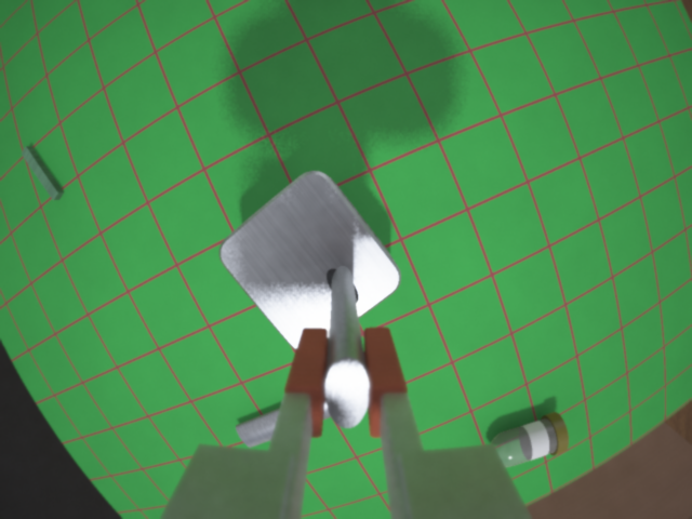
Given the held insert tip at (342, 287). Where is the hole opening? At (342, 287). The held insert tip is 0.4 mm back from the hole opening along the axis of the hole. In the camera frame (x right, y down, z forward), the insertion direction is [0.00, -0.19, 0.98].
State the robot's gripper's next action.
Roll the held insert 38° counterclockwise, as seen from its back end. Then push it straight in.
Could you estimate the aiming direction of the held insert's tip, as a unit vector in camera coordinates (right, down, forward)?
[-0.02, -0.21, 0.98]
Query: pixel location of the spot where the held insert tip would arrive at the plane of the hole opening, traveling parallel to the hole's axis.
(342, 287)
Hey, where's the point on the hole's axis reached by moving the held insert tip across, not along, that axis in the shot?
(342, 287)
